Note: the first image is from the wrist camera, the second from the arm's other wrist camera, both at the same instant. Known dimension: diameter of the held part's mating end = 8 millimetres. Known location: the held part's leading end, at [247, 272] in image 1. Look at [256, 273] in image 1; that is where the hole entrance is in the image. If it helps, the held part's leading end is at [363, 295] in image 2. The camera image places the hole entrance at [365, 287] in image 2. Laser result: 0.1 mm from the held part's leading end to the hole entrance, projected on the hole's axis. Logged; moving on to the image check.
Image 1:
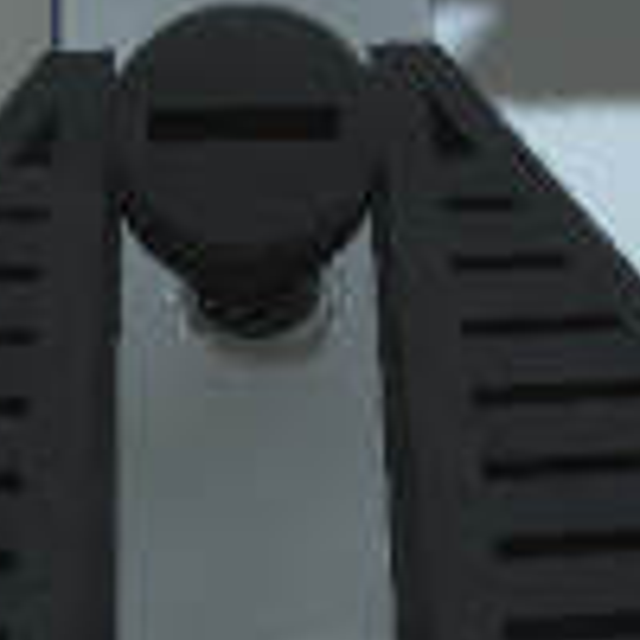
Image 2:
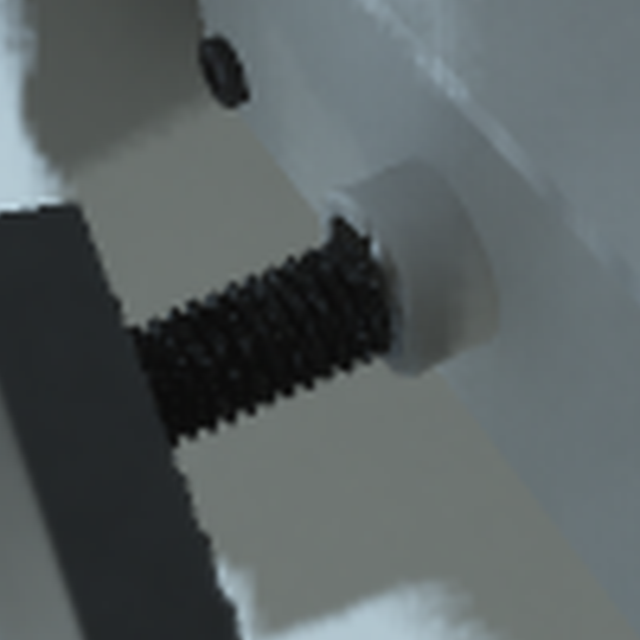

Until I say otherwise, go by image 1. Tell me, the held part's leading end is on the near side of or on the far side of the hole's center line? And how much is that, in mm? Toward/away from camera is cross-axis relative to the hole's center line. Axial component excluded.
0 mm
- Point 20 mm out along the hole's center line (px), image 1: [256, 179]
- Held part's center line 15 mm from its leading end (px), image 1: [245, 204]
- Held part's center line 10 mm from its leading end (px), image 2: [213, 361]
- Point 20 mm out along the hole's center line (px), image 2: [59, 422]
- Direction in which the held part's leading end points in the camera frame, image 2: [0.91, -0.38, 0.15]
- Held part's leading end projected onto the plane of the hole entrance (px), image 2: [365, 294]
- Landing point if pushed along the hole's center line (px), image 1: [247, 273]
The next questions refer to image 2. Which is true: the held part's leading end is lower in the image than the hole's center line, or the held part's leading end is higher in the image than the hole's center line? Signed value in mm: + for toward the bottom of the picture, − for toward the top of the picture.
0
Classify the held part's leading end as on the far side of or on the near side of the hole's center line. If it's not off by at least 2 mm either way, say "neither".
neither
